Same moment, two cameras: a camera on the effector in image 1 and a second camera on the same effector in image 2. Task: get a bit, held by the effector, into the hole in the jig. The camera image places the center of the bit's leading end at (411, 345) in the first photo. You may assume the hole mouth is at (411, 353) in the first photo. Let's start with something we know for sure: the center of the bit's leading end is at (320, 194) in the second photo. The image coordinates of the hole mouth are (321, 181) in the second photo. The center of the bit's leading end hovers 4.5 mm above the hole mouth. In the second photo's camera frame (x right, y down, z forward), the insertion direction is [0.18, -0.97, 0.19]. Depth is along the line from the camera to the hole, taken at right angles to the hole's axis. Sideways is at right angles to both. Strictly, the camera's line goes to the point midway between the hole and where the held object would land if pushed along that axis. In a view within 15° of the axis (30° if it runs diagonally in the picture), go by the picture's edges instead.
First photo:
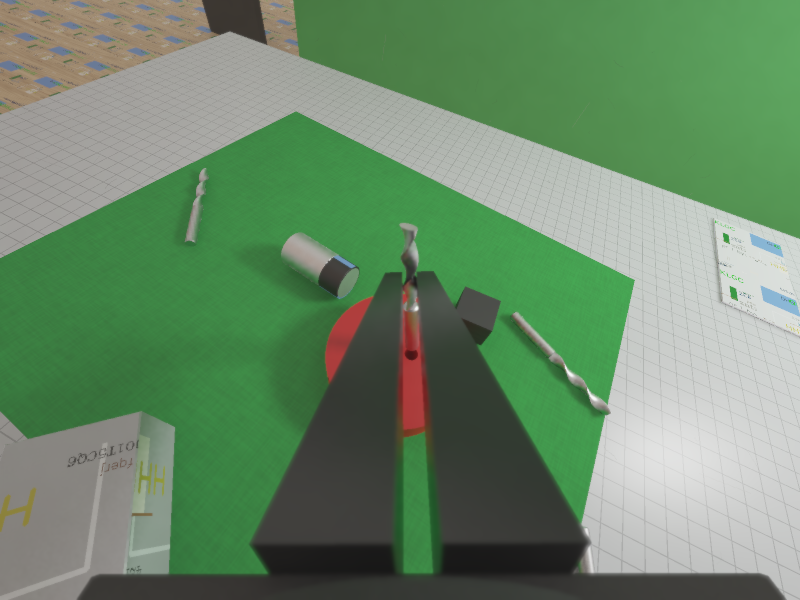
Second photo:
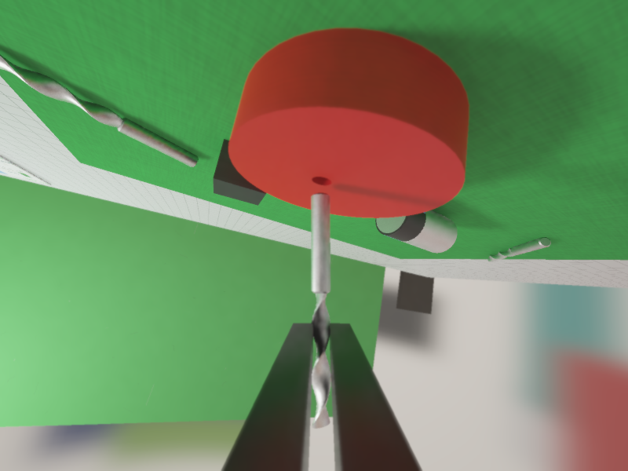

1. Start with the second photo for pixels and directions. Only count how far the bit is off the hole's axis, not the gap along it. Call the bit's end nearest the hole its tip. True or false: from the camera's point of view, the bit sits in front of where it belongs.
False
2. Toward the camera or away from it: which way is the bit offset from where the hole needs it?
Away
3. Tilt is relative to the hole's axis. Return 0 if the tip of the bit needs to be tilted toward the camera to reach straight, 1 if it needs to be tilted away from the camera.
1
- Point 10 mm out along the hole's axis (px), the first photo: (414, 346)
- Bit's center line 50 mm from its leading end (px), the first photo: (410, 289)
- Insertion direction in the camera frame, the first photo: [-0.13, 0.55, 0.82]
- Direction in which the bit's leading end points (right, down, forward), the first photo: [0.04, 0.63, 0.78]
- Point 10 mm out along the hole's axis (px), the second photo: (317, 205)
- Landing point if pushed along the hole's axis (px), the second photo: (322, 184)
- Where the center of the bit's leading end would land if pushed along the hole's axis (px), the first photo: (410, 349)
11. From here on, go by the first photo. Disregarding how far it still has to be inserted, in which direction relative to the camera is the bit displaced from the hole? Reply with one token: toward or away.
away
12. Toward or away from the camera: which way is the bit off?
Away from the camera
